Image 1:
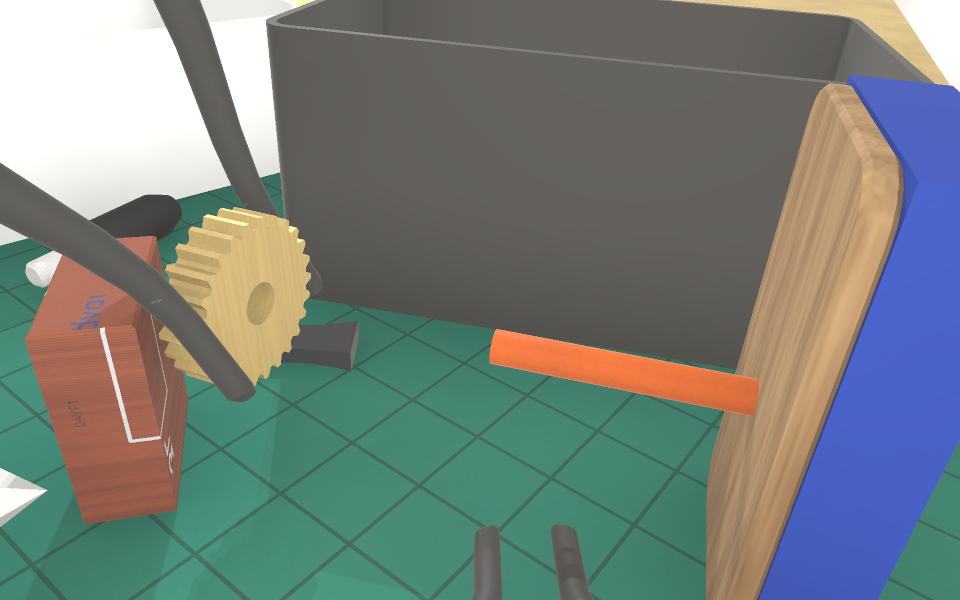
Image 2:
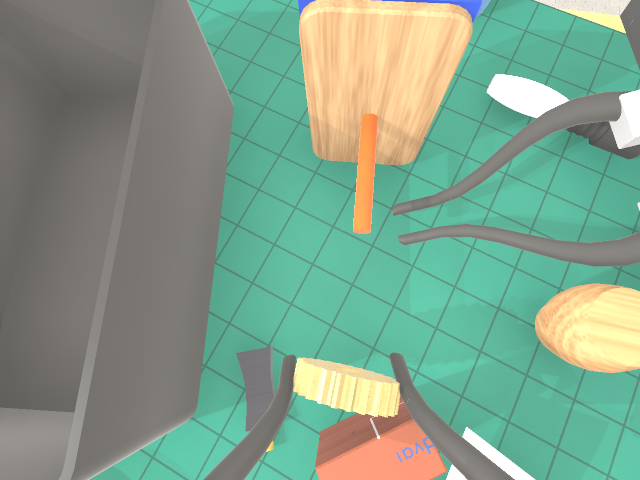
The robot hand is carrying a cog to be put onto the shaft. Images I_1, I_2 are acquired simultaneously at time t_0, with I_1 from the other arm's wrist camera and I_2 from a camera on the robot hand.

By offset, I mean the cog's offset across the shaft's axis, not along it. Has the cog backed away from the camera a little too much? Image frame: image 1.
Yes

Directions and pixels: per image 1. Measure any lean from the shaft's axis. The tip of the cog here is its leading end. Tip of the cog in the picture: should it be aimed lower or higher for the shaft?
higher

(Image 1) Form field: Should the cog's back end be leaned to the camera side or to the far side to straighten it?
The back end should be leaned 6° to the camera side.
